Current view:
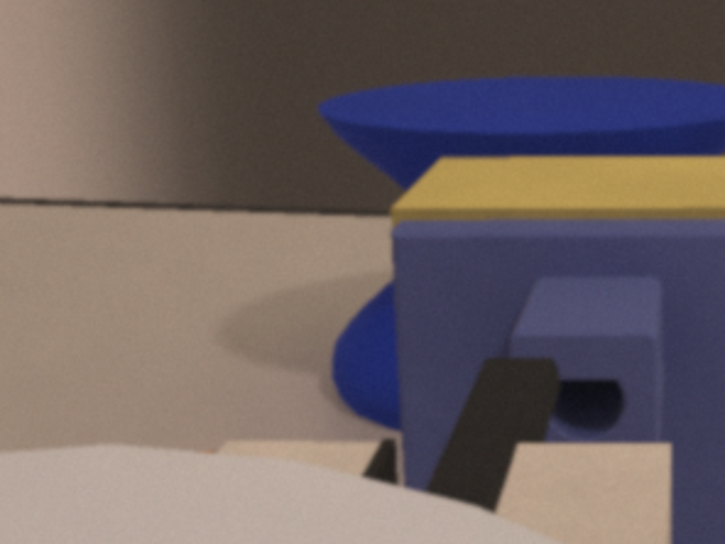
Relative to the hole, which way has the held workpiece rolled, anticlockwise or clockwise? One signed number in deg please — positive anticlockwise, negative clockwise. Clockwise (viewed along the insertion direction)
-1
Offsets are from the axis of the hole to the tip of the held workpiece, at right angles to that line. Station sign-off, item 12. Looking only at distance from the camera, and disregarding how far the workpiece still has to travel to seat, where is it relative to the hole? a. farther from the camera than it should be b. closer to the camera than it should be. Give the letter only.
b
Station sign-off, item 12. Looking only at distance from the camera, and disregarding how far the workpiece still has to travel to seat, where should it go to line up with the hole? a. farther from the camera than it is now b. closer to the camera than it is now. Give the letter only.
a
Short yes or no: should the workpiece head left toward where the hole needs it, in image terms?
No
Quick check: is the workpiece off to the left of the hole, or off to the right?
It's off to the left.
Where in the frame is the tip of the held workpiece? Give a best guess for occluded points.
(519, 380)
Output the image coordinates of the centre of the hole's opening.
(584, 402)
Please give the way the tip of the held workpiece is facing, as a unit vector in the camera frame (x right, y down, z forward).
[0.00, -0.25, 0.97]
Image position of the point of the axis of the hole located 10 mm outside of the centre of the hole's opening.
(578, 427)
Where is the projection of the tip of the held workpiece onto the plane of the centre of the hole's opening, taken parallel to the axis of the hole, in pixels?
(528, 357)
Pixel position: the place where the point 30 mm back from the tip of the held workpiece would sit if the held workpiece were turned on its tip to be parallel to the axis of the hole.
(487, 466)
